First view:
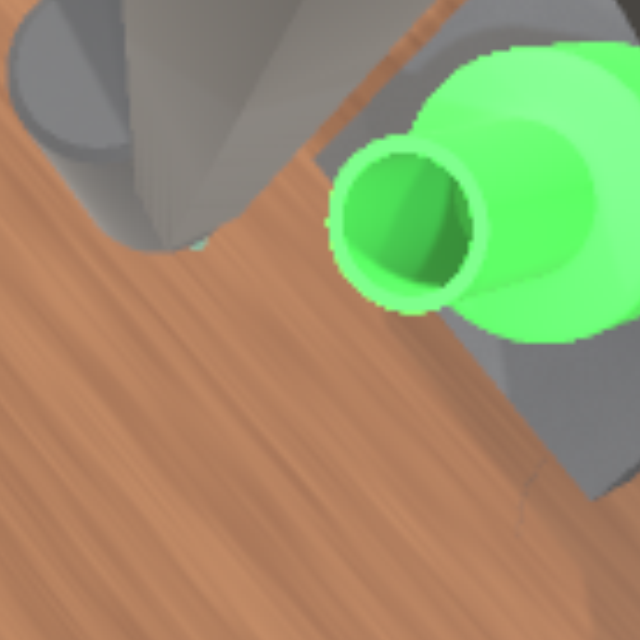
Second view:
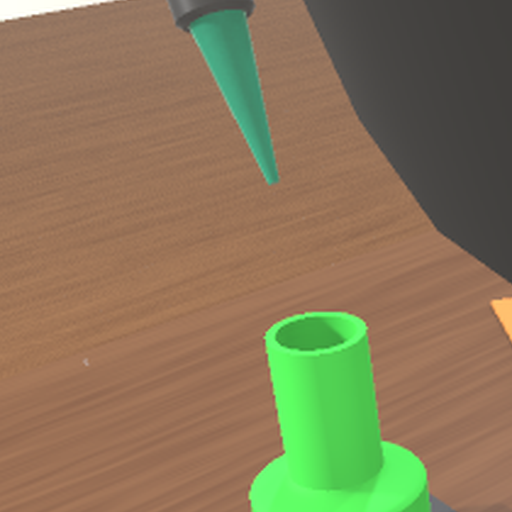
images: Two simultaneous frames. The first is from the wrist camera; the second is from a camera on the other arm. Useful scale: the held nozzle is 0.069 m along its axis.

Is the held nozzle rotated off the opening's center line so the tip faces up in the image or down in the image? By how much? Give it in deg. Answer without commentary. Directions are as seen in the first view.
Down, 12 deg
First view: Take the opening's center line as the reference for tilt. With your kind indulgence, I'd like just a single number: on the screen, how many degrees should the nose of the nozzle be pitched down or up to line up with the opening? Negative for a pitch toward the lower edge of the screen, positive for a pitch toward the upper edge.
+12°
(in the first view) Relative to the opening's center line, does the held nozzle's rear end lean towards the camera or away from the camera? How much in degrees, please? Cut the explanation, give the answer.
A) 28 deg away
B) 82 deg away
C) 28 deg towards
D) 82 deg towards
C
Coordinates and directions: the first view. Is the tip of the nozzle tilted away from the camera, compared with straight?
Yes
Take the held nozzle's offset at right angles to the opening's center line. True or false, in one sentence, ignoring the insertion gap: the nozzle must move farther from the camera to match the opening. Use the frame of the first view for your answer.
False, it must not move farther from the camera.
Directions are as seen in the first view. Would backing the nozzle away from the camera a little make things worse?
Yes
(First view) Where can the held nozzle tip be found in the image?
[197, 240]
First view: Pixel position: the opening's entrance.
[406, 224]
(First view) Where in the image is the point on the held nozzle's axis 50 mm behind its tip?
[133, 124]
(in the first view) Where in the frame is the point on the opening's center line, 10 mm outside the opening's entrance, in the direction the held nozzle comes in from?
[366, 233]
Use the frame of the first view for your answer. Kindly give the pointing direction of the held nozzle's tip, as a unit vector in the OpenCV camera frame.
[0.13, 0.24, 0.96]
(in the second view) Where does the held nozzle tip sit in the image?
[274, 183]
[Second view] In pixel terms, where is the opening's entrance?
[316, 332]
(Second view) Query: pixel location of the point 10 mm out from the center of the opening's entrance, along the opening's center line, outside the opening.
[309, 287]
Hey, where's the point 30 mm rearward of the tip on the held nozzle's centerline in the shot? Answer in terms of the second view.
[219, 25]
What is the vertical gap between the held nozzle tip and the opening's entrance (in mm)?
34.4 mm
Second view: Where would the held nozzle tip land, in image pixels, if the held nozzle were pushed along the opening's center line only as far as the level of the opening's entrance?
[300, 348]
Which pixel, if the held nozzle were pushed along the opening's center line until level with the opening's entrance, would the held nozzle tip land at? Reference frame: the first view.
[350, 209]
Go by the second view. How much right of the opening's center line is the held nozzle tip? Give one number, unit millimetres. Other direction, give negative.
-3.4
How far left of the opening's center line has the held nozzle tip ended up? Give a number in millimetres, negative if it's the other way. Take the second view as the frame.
+3.4
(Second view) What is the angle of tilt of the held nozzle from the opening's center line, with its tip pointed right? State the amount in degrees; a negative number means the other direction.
+10
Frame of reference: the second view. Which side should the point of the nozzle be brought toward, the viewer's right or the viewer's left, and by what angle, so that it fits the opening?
The viewer's left, 10°
